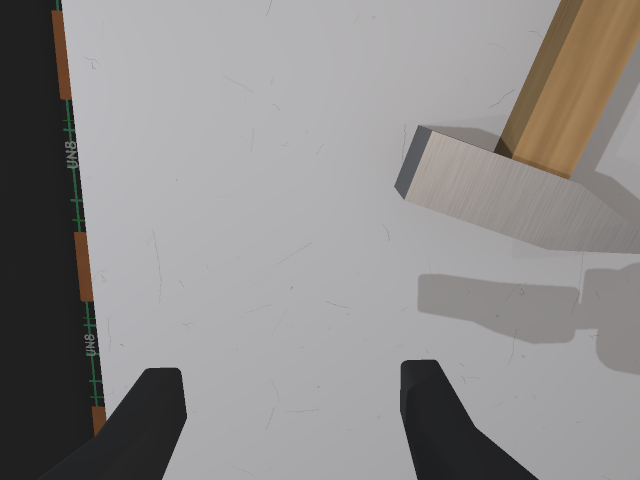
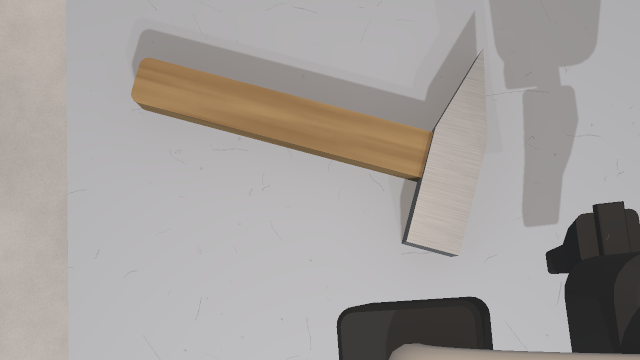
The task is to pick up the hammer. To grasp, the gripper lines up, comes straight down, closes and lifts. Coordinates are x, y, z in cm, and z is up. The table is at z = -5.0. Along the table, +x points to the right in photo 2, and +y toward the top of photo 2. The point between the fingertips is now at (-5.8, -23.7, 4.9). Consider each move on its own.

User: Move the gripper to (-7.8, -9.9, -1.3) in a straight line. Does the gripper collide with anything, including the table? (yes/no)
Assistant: no

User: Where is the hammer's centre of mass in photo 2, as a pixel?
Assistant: (434, 165)

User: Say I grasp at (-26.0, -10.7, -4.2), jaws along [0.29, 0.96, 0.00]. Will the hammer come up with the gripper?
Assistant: No
